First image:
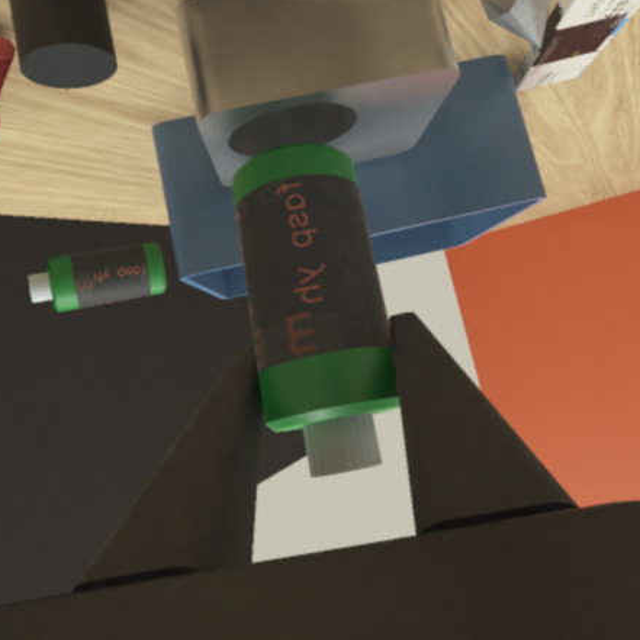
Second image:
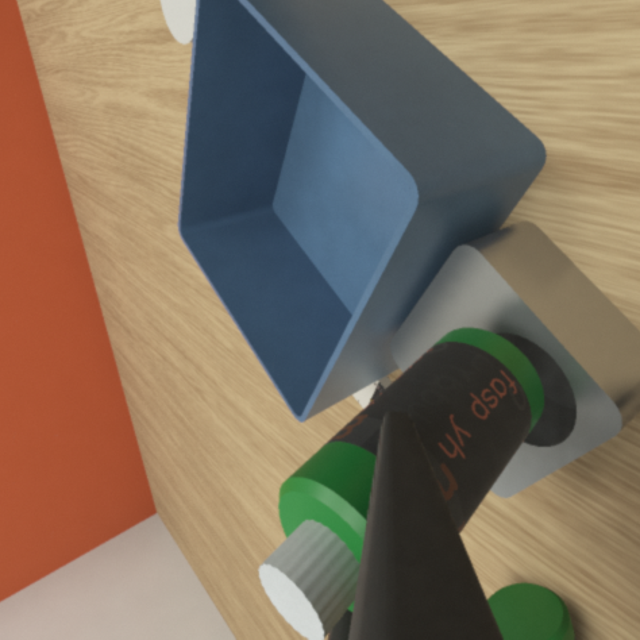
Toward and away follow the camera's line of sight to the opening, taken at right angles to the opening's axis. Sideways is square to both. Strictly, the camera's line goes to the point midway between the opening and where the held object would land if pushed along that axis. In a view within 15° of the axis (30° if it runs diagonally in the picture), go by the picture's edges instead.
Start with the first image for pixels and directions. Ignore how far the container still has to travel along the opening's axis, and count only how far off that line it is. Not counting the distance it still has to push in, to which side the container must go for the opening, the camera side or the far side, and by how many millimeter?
To the camera side, 8 mm.
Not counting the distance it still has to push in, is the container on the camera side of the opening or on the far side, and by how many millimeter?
On the far side, 8 mm.
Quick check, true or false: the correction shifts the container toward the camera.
True
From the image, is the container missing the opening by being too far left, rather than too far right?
Yes
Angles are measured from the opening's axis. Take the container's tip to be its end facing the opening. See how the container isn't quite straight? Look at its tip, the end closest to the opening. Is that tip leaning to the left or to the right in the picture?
Right
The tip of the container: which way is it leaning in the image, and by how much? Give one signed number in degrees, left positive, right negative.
-2.2°
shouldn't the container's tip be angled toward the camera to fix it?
yes
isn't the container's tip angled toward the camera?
no
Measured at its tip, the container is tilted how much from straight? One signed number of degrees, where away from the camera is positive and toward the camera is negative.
+10.9°
